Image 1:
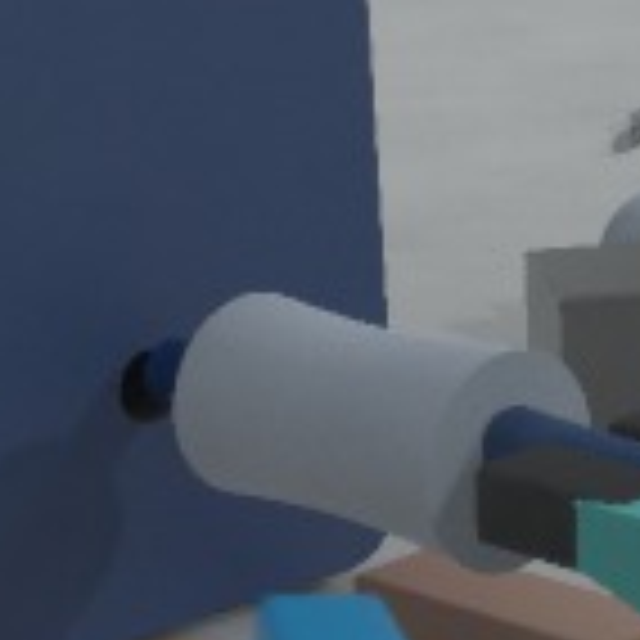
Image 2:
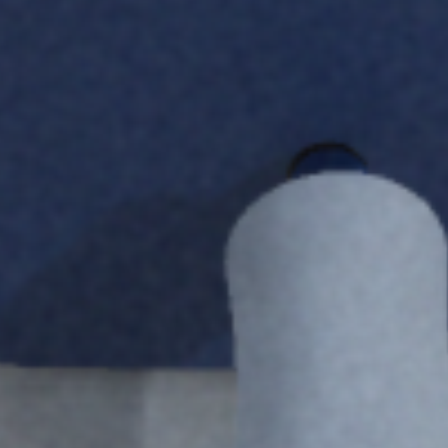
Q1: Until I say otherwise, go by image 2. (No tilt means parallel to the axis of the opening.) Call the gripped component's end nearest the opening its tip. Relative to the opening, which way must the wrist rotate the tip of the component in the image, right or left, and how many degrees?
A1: Right, 1.9 degrees

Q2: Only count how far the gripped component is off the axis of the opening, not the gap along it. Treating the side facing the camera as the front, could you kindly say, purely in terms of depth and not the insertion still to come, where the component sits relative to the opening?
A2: In front of it

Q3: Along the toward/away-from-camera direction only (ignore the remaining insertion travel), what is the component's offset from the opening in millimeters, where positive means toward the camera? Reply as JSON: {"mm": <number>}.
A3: {"mm": 2.3}
